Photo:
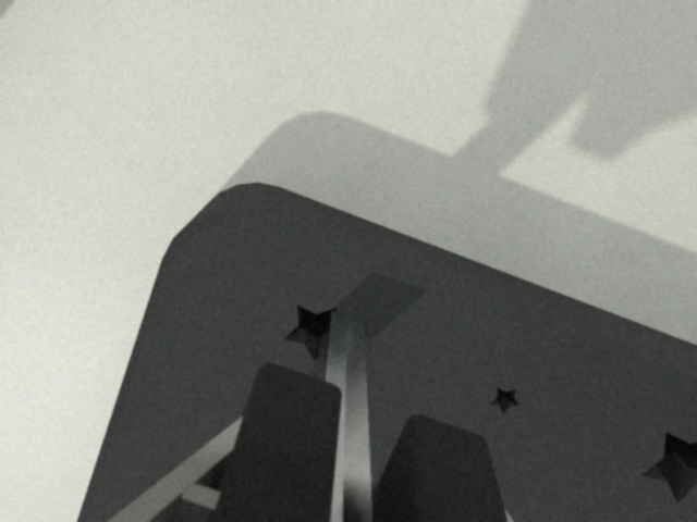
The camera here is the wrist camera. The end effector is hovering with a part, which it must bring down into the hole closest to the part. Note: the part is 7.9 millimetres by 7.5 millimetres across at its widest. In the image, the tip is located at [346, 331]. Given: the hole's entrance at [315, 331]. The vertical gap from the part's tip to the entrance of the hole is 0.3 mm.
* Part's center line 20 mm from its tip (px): [345, 386]
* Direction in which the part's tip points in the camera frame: [0.01, -0.25, 0.97]
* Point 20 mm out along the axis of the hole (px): [306, 390]
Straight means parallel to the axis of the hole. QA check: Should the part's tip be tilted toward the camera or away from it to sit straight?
The tip should be tilted 2° toward the camera.
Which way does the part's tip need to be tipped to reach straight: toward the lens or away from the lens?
Toward the lens, by 2°.
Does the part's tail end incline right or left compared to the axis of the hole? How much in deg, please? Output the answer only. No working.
0 deg
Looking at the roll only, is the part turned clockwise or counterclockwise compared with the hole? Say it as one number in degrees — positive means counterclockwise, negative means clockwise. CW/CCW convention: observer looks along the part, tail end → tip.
1
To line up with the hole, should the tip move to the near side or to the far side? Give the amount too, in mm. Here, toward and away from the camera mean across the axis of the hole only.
1 mm to the far side
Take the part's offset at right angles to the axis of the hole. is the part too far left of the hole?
no
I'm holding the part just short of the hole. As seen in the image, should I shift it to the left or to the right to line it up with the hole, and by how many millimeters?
To the left, 5 mm
